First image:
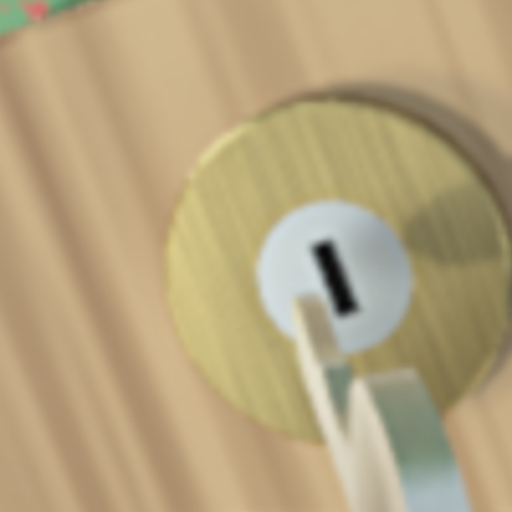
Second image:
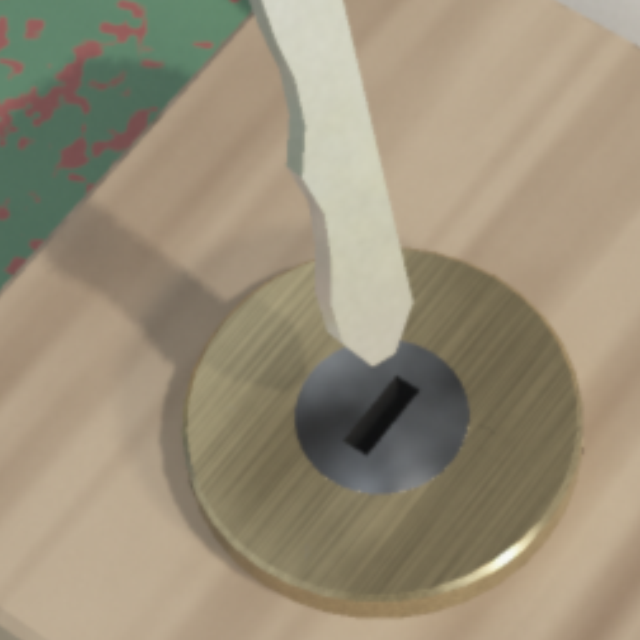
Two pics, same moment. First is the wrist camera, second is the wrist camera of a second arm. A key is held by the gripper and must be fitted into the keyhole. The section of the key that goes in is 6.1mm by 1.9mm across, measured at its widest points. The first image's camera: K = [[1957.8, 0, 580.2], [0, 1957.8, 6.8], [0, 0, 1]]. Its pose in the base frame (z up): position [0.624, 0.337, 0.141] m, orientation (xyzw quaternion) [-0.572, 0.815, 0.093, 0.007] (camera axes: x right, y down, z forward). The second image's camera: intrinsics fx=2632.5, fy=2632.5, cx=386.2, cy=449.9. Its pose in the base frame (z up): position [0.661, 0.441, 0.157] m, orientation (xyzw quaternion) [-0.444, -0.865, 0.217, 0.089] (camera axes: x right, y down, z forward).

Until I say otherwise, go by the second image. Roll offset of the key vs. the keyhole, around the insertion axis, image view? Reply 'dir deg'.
cw 16
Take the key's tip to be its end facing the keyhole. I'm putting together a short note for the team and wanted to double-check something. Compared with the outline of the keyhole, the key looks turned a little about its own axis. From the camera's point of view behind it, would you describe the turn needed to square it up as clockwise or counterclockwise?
Counterclockwise
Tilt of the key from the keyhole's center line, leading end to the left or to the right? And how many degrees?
right, 7 deg
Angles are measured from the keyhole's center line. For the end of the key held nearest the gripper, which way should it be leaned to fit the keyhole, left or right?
right
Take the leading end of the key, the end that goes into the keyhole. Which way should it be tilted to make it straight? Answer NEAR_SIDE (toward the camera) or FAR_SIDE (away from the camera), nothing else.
FAR_SIDE
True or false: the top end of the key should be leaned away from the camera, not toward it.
False
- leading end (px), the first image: [304, 311]
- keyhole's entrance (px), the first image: [334, 278]
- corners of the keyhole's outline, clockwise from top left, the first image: [308, 244], [332, 236], [361, 311], [337, 319]
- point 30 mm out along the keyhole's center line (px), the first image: [218, 413]
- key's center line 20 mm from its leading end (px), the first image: [348, 424]
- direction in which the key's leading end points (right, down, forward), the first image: [-0.27, -0.21, 0.94]
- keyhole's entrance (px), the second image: [381, 415]
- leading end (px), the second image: [376, 353]
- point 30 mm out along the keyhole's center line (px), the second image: [360, 177]
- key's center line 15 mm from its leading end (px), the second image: [330, 169]
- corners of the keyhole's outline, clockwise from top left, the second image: [396, 375], [420, 390], [367, 456], [342, 441]
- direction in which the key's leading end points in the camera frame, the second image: [0.19, 0.73, 0.65]
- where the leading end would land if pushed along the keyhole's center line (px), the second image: [381, 416]
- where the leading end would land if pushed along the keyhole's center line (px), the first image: [334, 277]
